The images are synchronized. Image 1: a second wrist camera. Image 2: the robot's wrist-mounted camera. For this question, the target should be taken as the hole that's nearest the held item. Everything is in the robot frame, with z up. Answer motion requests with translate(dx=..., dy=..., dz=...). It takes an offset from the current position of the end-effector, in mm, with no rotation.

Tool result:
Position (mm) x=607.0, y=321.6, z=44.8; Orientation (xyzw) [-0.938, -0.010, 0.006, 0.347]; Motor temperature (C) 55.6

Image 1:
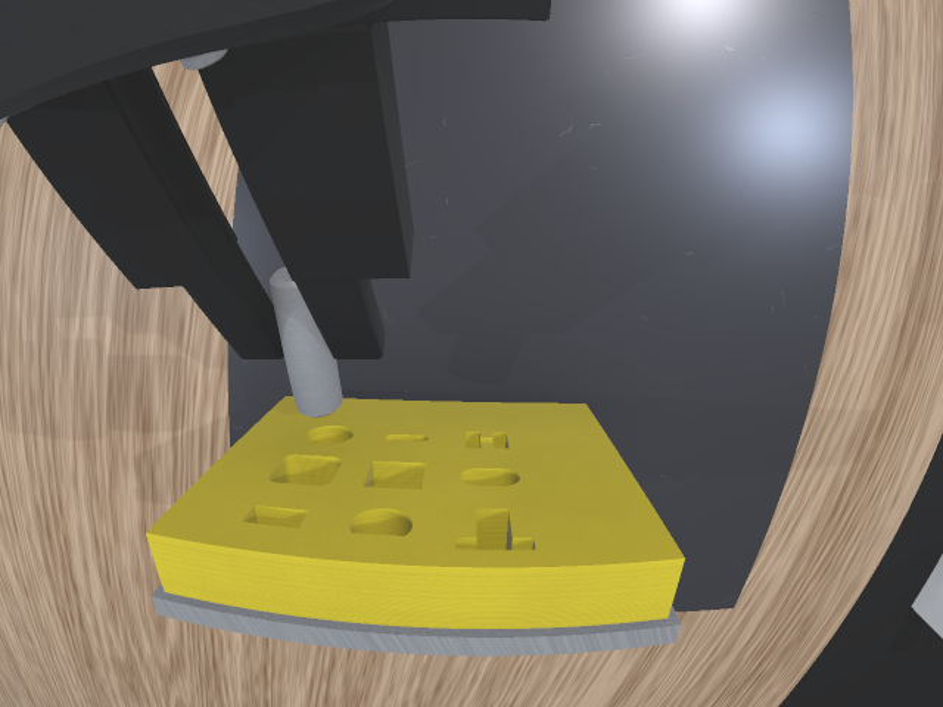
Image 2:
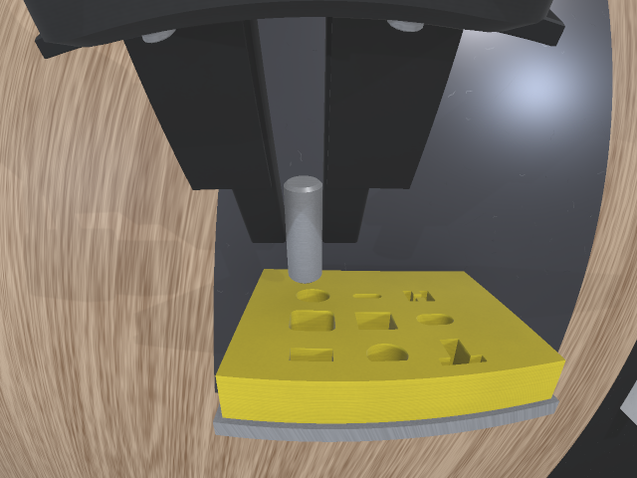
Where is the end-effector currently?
x=607.0, y=321.6, z=44.8
